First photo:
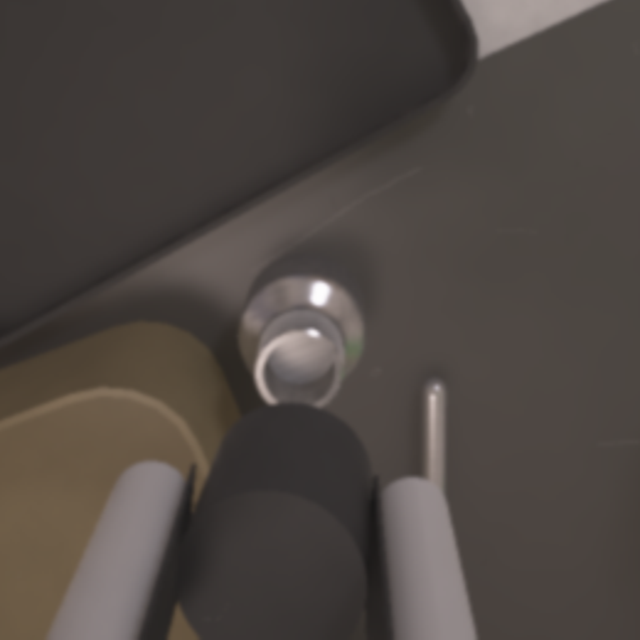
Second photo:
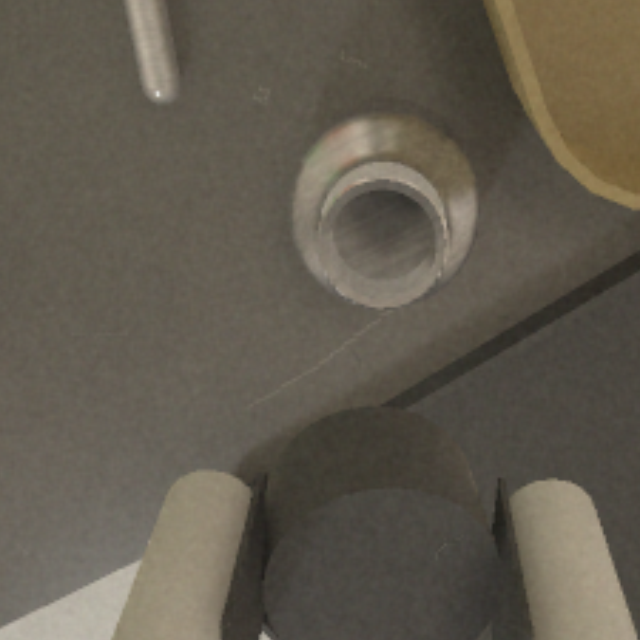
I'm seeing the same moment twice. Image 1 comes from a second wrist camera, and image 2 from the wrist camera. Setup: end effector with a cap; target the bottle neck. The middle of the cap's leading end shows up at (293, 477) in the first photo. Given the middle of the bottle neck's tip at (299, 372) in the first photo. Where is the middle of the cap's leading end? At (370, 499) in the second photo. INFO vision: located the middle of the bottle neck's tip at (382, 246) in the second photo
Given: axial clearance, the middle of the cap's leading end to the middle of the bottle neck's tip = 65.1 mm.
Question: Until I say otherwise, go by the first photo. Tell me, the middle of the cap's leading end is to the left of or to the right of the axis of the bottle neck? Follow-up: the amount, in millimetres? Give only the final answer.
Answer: Right, 0.8 mm
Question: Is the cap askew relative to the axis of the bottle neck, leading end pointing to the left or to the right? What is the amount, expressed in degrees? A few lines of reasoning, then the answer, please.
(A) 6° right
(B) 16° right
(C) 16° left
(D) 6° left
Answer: Leading end at (293, 477)
20 mm back along its center line: (273, 566)
If it were straight, that would be at (285, 566)
The difference has a component of 12.2 px to the left
At about 6.11 px/mm, that's 12.2 / 6.11 = 2.0 mm
Its tail end leans asin(2.0 / 20) = 6° that way, so its leading end points to the right
Final answer: A
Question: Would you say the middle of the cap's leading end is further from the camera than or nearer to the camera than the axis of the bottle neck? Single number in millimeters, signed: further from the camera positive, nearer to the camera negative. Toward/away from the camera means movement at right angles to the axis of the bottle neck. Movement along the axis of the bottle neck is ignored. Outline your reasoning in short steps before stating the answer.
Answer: The first photo: leading end at (293, 477), bottle neck at (299, 372)
The second photo: leading end at (370, 499), bottle neck at (382, 246)
Let g be the gap along the axis, d the offset away from the first photo's camera, and s the offset to the right in the first photo
s ≈ 0.8 mm
In the first photo it looks 18.2 mm out along the axis: 0.52 g + 0.85 d = 18.2
In the second photo it looks 36.2 mm out along the axis: 0.28 g - 0.96 d + 0.03 s = 36.2
Solving: g = 65.4 mm, d = -18.6 mm
Final answer: -18.6
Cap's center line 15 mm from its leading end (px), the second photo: (378, 557)
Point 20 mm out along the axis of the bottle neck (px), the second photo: (381, 279)
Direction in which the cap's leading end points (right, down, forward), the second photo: [-0.08, -0.57, 0.82]
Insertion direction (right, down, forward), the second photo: [0.02, -0.58, 0.82]
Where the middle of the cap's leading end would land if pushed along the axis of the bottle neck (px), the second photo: (377, 335)
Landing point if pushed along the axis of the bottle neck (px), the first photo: (306, 313)
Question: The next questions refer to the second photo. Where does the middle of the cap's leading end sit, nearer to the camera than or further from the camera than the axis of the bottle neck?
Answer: Further
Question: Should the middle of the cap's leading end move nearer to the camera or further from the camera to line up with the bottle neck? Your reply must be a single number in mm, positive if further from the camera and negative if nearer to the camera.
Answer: -18.4
